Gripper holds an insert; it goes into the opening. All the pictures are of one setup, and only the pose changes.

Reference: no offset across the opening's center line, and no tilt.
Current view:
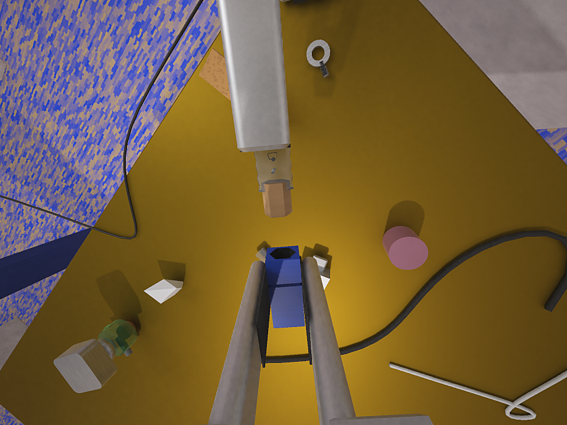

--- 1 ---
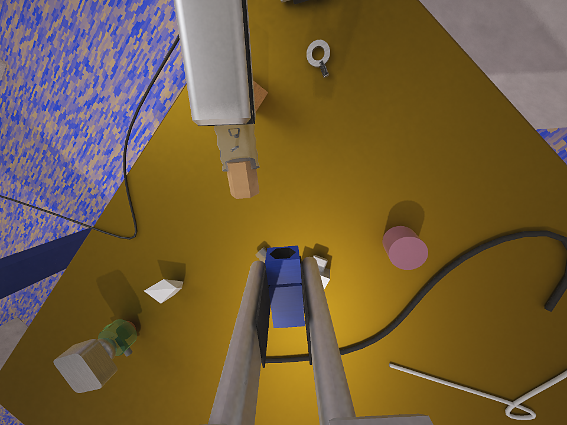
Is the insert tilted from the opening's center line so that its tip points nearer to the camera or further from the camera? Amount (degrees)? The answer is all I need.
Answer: further, 5°

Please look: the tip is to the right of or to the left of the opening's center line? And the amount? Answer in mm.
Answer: left, 11.8 mm

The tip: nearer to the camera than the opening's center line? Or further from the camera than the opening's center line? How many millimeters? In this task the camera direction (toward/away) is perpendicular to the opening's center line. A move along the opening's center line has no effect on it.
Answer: nearer, 0.8 mm

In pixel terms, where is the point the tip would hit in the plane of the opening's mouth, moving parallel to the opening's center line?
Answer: (254, 257)

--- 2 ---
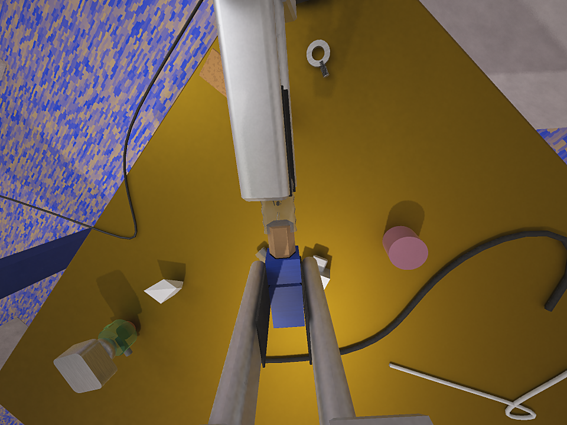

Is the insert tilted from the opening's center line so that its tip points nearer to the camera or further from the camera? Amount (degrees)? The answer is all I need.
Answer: 0°

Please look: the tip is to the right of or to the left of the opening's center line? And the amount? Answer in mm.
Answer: right, 0.1 mm

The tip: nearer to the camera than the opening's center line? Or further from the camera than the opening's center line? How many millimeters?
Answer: further, 0.1 mm

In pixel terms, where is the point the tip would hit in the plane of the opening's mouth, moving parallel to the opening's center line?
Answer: (282, 252)

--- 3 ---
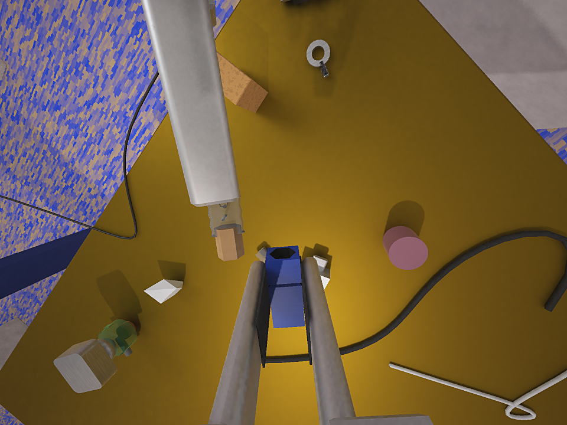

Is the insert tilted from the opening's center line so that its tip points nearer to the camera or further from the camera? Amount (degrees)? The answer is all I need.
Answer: nearer, 6°

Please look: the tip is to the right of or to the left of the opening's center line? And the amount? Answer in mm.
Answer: left, 21.0 mm

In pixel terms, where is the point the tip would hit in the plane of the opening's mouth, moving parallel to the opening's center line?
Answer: (231, 257)

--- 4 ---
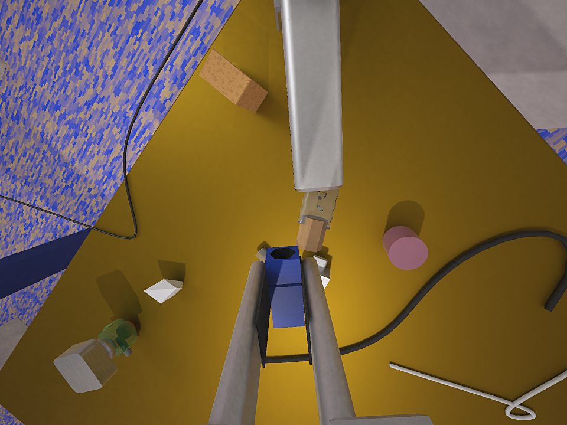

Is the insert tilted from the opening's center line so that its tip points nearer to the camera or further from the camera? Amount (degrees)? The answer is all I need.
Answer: nearer, 8°

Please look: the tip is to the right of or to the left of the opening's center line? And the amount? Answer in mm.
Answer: right, 10.8 mm

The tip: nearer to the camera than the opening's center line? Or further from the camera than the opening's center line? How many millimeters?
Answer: nearer, 0.1 mm

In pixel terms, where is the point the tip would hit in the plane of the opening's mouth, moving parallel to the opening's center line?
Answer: (308, 251)

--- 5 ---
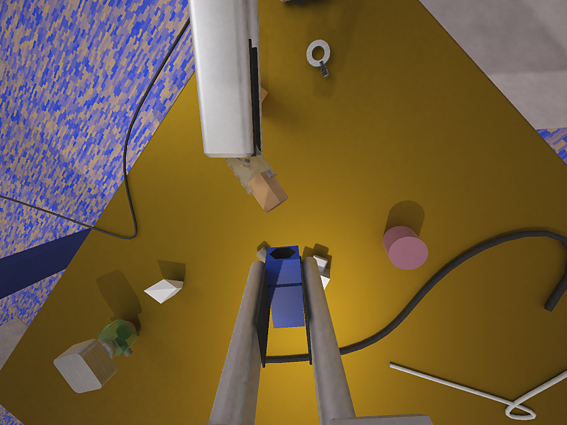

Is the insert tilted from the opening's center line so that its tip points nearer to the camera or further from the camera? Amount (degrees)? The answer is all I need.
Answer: nearer, 20°

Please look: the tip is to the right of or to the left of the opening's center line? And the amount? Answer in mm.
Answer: left, 0.1 mm

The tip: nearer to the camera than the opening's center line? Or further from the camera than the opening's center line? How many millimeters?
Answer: nearer, 2.8 mm

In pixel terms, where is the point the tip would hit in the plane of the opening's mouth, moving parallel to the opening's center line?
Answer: (282, 256)

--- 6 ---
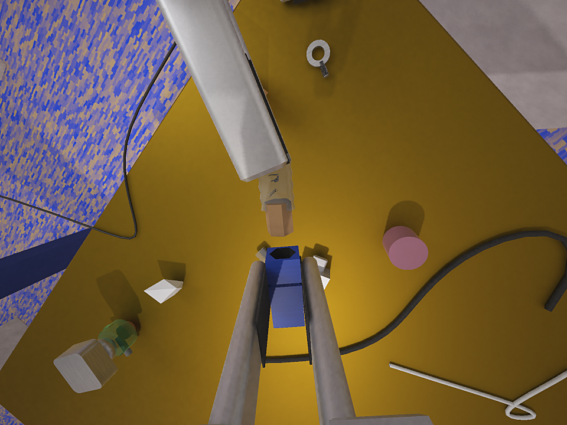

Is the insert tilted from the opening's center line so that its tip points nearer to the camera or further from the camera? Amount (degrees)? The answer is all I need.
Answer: 0°

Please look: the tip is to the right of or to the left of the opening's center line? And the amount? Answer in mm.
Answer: 0.0 mm

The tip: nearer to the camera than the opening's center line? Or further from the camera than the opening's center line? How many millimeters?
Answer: nearer, 0.1 mm

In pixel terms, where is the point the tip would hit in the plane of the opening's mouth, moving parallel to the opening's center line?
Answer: (282, 253)

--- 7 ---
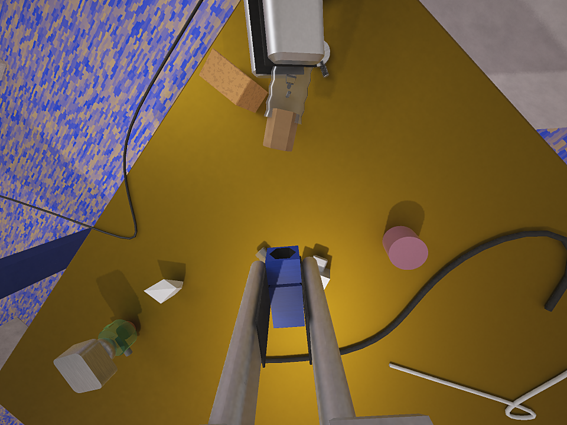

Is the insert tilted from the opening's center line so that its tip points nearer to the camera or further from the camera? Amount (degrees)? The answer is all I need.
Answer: further, 1°

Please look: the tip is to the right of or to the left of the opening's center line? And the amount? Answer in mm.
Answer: right, 1.9 mm

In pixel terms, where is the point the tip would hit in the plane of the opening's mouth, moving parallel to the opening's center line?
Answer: (287, 252)
